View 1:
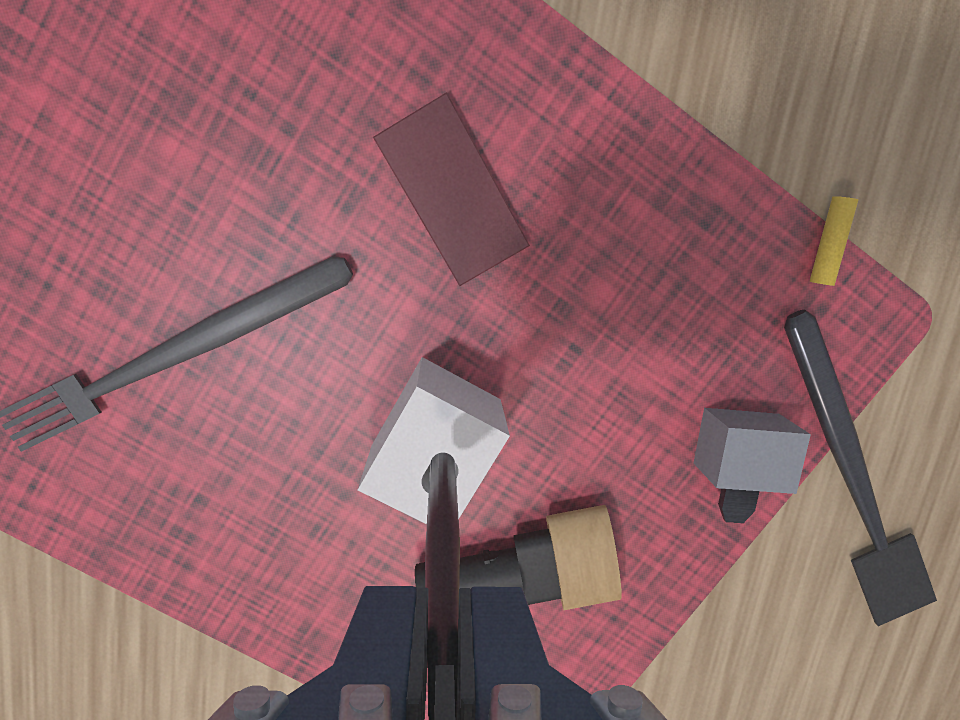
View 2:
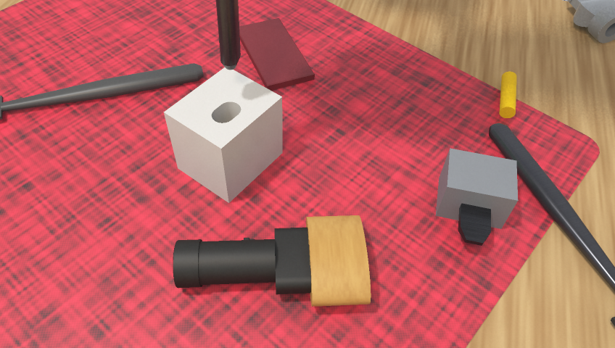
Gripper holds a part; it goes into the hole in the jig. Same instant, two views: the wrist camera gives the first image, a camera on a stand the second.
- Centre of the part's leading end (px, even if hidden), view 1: [442, 467]
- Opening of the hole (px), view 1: [440, 476]
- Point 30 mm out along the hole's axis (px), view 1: [438, 515]
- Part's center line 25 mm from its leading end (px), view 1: [442, 495]
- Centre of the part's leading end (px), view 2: [231, 65]
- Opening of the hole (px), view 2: [226, 112]
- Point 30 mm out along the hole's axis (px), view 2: [220, 64]
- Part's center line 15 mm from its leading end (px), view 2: [229, 37]
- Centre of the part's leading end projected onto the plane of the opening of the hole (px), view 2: [234, 95]
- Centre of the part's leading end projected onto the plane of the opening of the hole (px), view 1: [443, 445]
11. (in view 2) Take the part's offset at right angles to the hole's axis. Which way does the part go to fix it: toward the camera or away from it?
Toward the camera, 11.4 mm.
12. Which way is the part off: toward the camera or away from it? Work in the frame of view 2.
Away from the camera, 11.4 mm.
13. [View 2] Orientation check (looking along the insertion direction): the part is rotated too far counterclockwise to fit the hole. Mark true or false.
True
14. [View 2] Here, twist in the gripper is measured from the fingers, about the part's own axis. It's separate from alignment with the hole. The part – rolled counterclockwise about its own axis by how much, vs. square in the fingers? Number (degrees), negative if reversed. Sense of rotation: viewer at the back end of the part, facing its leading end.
0
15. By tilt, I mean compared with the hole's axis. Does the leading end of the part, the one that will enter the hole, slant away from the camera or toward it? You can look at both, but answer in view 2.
toward
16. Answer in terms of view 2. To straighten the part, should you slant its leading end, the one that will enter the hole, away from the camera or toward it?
away
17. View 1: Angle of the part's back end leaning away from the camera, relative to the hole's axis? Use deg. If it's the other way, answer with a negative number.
-4
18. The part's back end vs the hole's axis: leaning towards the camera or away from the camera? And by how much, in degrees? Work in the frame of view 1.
4 degrees towards
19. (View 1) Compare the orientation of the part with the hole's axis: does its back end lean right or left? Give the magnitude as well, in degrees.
0 degrees
